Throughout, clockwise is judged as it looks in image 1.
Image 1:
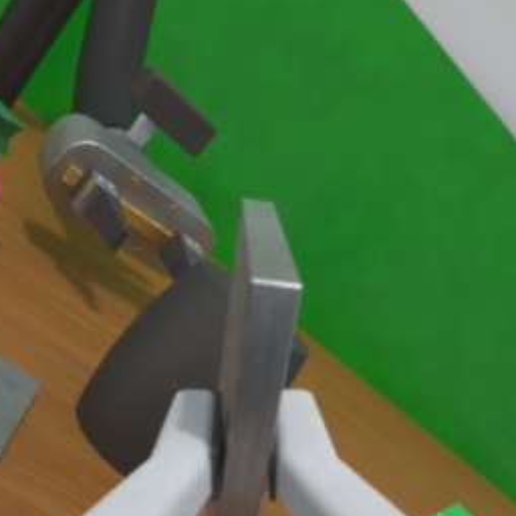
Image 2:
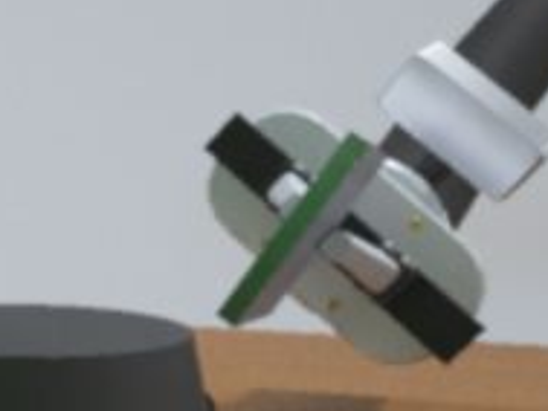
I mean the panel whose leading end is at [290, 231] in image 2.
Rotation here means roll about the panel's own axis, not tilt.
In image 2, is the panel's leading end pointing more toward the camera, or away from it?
Toward

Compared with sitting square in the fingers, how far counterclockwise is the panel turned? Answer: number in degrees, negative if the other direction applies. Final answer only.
-8
